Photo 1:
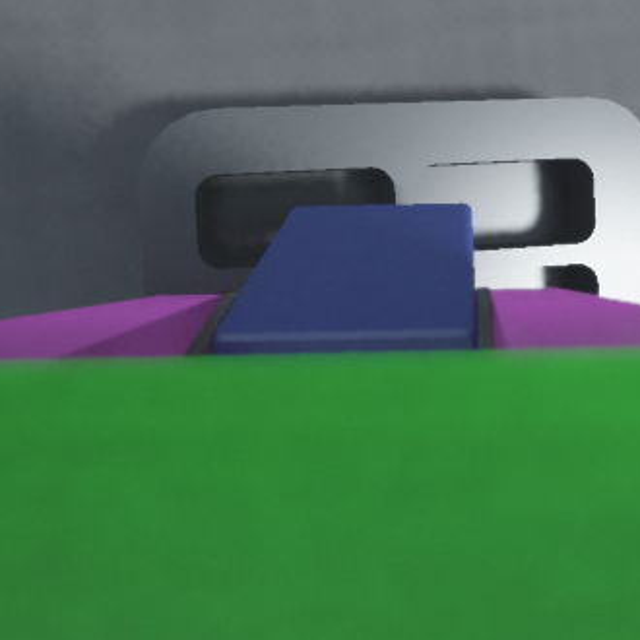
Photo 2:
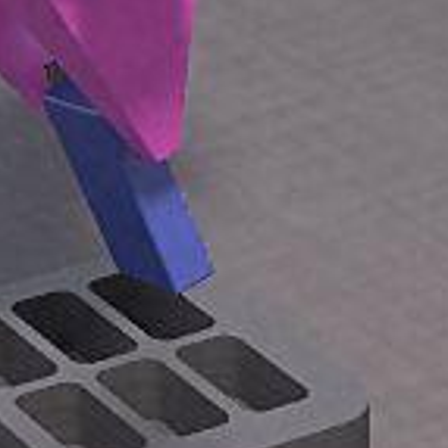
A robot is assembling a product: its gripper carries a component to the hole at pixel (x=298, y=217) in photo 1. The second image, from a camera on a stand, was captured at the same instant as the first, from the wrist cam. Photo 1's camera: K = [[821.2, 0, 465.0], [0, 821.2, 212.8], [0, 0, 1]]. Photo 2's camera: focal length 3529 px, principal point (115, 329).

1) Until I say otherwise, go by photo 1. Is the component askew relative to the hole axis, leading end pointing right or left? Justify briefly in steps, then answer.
Leading end at (382, 235)
30 mm back along its center line: (358, 330)
If it were straight, that would be at (418, 248)
The difference has a component of 57.6 px left
At about 9.34 px/mm, that's 57.6 / 9.34 = 6.2 mm
Its back end leans asin(6.2 / 30) = 12° that way, so its leading end points right
So: Right
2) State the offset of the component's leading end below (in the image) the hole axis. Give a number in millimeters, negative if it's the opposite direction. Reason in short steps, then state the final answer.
Leading end at (382, 235), hole at (298, 217)
Gap along the axis ≈ 12.8 mm
Pushed straight in, it lands at (372, 231)
Its miss has a component of 15.0 px down in the image
Scale that way ≈ 6.43 px/mm
Offset = 15.0 / 6.43 = 2.3 mm
So: 2.3
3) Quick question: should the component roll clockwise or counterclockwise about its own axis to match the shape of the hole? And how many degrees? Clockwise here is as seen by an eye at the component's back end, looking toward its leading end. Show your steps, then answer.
Across its leading end, its midline runs from (297, 237) to (468, 233)
Matched to the hole, that would run from (297, 237) to (468, 233)
So it's rolled about 0°
So: 0°
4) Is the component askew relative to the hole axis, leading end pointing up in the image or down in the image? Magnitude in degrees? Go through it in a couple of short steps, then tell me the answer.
Leading end at (382, 235)
30 mm back along its center line: (358, 330)
If it were straight, that would be at (418, 248)
The difference has a component of 82.2 px down in the image
At about 9.35 px/mm, that's 82.2 / 9.35 = 8.8 mm
Its back end leans asin(8.8 / 30) = 17° that way, so its leading end points up in the image
So: Up, 17°
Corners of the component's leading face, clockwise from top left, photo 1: (294, 209), (467, 205), (469, 261), (299, 265)
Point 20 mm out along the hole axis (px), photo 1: (302, 221)
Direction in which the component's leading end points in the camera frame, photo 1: [-0.01, -0.31, 0.95]
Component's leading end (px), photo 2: (166, 272)
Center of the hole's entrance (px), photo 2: (151, 304)
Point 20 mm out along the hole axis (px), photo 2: (149, 213)
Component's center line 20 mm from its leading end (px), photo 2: (127, 183)
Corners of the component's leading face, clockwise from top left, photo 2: (119, 271), (154, 249), (214, 273), (178, 295)
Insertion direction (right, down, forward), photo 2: [0.02, 0.88, 0.47]
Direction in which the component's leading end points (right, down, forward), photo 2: [0.37, 0.84, 0.39]
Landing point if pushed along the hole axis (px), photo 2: (167, 330)
